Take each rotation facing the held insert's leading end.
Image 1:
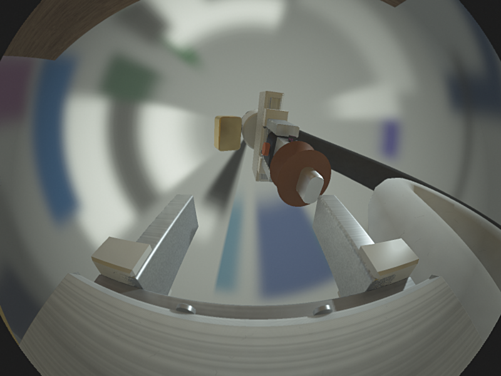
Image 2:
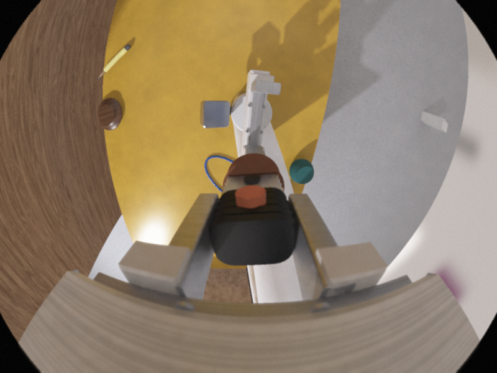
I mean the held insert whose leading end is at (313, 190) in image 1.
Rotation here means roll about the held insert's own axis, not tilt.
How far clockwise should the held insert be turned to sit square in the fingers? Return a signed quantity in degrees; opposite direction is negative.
-4
